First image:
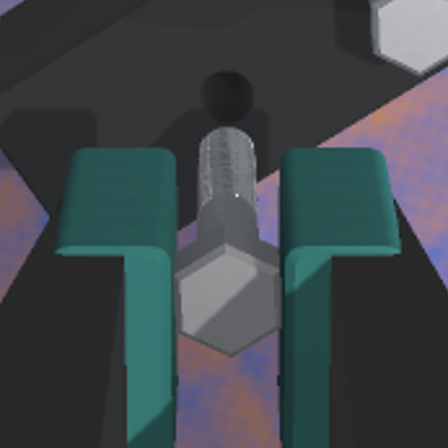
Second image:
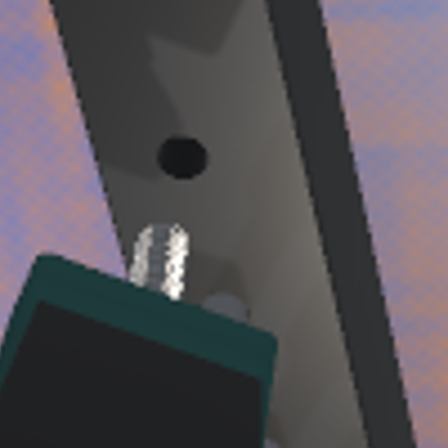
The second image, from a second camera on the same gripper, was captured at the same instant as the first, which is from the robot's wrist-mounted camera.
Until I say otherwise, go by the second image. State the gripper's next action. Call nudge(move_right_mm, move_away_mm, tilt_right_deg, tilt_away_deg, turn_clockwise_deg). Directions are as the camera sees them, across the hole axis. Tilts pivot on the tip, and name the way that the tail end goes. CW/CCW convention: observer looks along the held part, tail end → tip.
nudge(0.0, 0.0, -1, 0, 0)
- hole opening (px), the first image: x=226, y=97
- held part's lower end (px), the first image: x=227, y=152
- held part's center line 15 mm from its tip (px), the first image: x=227, y=236
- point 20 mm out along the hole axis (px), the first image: x=226, y=203
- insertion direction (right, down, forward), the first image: [0.00, -0.25, 0.97]
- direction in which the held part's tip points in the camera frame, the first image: [0.00, -0.22, 0.97]
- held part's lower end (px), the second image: x=163, y=243
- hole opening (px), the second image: x=182, y=157
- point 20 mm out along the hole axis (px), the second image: x=146, y=320
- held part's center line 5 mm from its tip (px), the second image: x=155, y=286
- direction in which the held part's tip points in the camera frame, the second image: [-0.01, -0.43, 0.90]
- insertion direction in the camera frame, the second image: [0.01, -0.42, 0.91]
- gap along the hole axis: 11 mm
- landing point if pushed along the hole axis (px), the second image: x=182, y=158
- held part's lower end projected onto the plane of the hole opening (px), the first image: x=227, y=97
